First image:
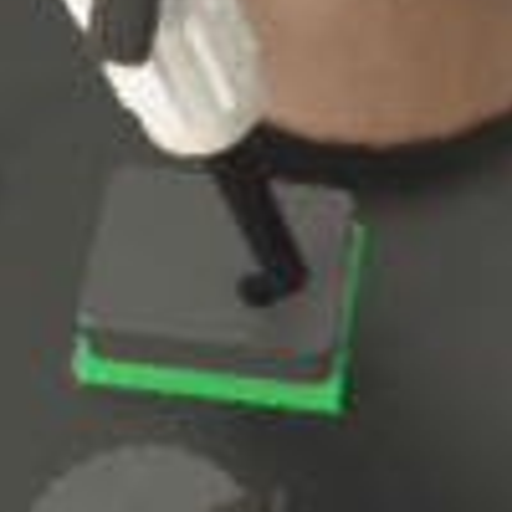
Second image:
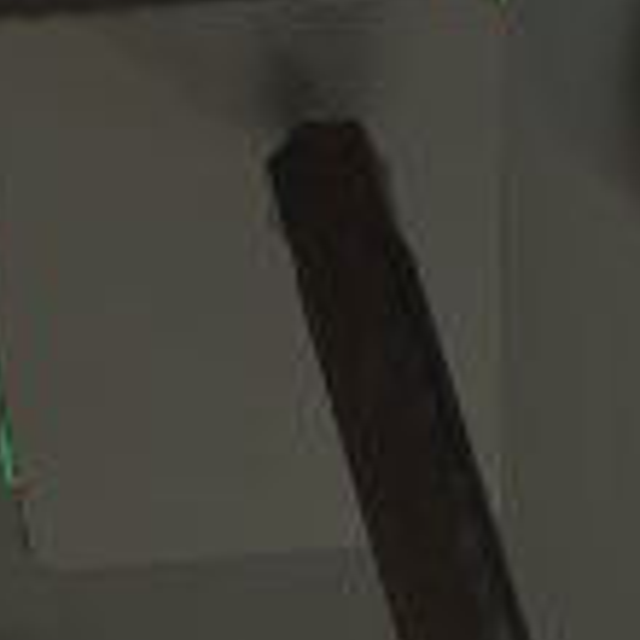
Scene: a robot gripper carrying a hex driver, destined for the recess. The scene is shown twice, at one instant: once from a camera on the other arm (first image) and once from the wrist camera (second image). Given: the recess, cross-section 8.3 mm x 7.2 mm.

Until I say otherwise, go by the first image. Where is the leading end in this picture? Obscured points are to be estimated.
(289, 280)

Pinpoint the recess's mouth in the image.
(261, 287)

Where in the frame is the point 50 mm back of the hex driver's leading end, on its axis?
(209, 113)

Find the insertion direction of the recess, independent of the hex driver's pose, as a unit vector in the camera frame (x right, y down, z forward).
[-0.04, 0.45, 0.89]

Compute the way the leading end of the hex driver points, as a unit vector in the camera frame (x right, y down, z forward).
[0.19, 0.34, 0.92]

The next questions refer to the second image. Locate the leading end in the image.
(321, 154)

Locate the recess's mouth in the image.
(330, 197)

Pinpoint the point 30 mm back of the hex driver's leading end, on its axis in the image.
(432, 533)

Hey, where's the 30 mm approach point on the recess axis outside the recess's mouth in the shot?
(377, 503)

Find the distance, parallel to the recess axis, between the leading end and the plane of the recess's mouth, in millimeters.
2 mm

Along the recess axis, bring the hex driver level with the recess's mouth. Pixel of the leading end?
(317, 132)

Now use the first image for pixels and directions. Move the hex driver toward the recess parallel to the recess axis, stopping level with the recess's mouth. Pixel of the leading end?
(289, 288)

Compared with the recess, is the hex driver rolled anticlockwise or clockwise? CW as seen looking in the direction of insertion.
anticlockwise

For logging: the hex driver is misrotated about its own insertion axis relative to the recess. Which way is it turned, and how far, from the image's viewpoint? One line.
counterclockwise 21 degrees

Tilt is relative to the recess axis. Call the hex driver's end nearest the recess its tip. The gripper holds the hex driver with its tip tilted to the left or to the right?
The tip is tilted to the right.

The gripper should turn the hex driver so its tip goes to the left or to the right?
So the tip goes to the left.

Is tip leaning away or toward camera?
away
